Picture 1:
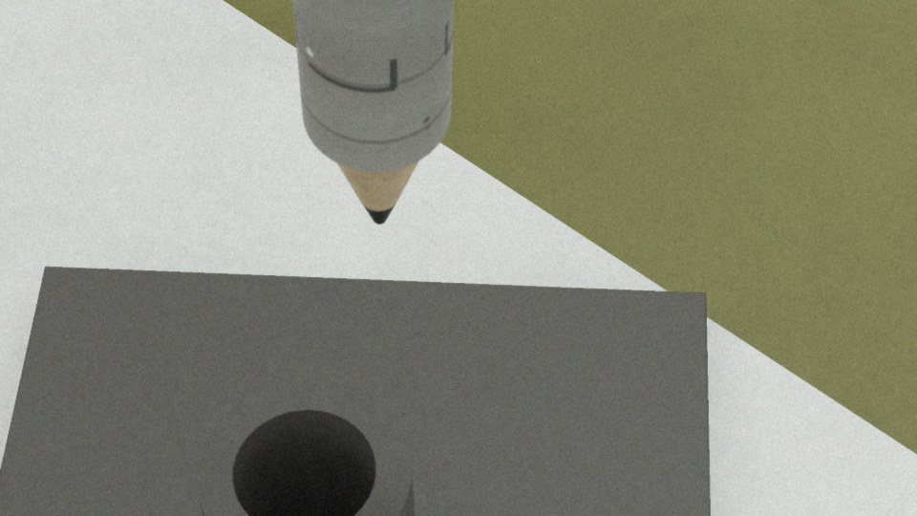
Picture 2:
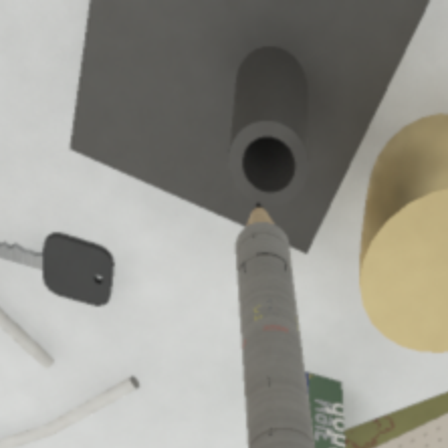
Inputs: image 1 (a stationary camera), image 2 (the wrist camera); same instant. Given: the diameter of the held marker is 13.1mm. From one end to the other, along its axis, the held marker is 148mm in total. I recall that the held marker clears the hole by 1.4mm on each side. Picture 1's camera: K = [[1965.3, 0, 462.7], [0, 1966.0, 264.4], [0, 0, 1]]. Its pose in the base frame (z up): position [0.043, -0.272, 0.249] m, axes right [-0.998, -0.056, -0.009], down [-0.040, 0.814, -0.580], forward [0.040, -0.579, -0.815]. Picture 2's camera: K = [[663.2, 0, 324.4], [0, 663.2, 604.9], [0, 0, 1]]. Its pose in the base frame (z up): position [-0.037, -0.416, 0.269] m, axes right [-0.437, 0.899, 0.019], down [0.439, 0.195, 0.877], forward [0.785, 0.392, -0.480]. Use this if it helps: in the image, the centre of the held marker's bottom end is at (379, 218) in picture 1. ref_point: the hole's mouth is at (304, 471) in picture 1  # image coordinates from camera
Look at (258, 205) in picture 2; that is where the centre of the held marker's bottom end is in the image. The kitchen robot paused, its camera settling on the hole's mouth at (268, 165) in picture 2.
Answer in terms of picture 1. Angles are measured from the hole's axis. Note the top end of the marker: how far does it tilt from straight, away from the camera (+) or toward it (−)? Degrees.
-5°

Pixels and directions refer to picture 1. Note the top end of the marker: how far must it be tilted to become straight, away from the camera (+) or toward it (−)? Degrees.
5°

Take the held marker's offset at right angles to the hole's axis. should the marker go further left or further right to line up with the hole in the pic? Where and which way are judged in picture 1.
further left

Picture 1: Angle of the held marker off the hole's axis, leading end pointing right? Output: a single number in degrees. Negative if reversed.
-1

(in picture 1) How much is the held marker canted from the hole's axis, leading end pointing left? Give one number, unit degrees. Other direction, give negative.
1

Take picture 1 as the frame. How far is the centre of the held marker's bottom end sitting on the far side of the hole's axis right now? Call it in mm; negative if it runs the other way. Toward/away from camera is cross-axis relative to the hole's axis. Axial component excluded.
4.0

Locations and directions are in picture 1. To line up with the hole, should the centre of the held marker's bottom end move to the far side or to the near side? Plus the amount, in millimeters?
4.0 mm to the near side
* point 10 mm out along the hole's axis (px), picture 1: (297, 425)
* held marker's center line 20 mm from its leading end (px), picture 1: (376, 96)
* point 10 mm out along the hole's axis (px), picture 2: (268, 184)
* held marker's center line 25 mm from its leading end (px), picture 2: (264, 266)
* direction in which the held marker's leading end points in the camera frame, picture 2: [-0.10, -0.87, 0.48]
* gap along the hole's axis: 39.5 mm
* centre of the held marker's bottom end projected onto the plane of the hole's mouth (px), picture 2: (262, 123)
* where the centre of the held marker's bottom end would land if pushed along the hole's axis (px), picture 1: (395, 429)
